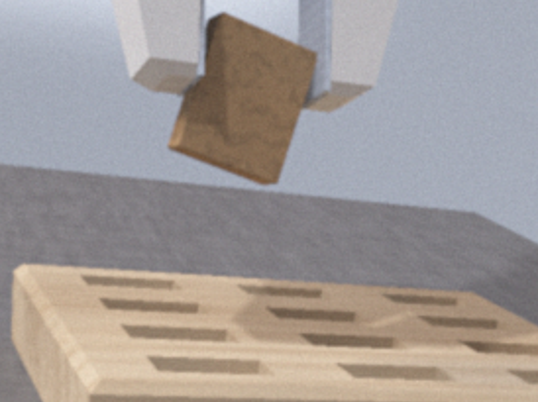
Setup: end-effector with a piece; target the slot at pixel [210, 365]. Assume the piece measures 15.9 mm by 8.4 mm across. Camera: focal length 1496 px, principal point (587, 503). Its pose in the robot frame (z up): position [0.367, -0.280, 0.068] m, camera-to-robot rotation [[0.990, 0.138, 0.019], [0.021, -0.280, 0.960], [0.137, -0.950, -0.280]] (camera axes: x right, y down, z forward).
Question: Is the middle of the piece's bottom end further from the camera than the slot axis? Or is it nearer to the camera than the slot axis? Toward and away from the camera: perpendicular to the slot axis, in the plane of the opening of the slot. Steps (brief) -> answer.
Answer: Leading end at (221, 167), slot at (210, 365)
Gap along the axis ≈ 29.2 mm
Pushed straight in, it lands at (209, 350)
Its miss has a component of 14.8 px further from the camera
Scale that way ≈ 1.36 px/mm
Offset = 14.8 / 1.36 = 10.9 mm
Answer: Further
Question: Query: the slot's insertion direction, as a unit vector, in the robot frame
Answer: [0.00, 0.00, -1.00]
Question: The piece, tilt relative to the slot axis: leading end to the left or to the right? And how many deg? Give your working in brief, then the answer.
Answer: Leading end at (221, 167)
20 mm back along its center line: (261, 44)
If it were straight, that would be at (231, 33)
The difference has a component of 31.1 px to the right
At about 6.73 px/mm, that's 31.1 / 6.73 = 4.6 mm
Its rear end leans asin(4.6 / 20) = 13° that way, so its leading end points to the left
Answer: 13° left
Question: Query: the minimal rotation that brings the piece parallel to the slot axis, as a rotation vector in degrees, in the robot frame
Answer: [14, -10, 0]
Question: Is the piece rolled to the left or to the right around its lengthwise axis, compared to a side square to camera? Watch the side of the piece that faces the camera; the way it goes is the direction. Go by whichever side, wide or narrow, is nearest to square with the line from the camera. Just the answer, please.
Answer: Right
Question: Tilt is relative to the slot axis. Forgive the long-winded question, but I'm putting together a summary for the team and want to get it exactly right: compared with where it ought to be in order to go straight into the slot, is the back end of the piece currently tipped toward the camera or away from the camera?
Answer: Away
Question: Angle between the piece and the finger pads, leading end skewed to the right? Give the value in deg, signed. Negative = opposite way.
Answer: -15
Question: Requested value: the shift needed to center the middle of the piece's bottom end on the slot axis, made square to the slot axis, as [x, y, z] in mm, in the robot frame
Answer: [3.0, -10.4, 0.0]
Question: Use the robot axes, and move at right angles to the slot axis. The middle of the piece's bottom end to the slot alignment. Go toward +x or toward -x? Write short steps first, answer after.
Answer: Move to the right ≈ 0.4 mm, along [0.97, 0.24, 0.00]
Move further from the camera ≈ -10.9 mm, along [-0.24, 0.97, 0.00]
x: 0.4 × 0.97 + -10.9 × -0.24 = 3.0 mm
Answer: +x
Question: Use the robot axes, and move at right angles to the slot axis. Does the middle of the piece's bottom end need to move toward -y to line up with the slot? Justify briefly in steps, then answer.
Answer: Move to the right ≈ 0.4 mm, along [0.97, 0.24, 0.00]
Move further from the camera ≈ -10.9 mm, along [-0.24, 0.97, 0.00]
y: 0.4 × 0.24 + -10.9 × 0.97 = -10.5 mm
Answer: Yes
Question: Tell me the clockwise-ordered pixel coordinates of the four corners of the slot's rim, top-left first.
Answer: (145, 355), (259, 360), (276, 375), (158, 371)
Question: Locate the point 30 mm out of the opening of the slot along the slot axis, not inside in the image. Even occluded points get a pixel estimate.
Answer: (224, 169)
